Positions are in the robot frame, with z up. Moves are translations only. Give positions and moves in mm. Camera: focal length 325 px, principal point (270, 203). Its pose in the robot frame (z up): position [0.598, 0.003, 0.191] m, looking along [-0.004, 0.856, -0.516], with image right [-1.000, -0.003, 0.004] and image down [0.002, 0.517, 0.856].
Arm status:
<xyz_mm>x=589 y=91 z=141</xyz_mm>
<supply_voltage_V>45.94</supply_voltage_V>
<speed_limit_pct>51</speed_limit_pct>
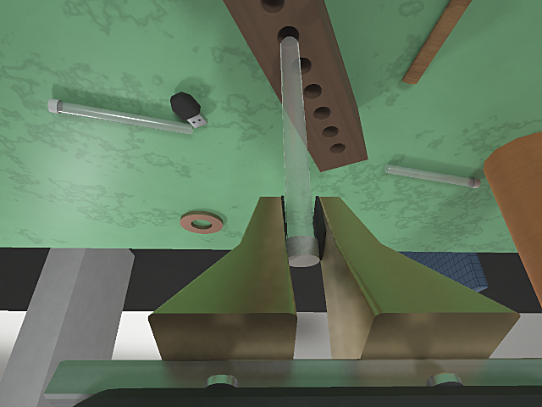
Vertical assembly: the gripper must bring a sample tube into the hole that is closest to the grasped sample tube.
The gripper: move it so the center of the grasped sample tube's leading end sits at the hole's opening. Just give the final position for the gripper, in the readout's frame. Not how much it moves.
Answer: x=589 y=91 z=136
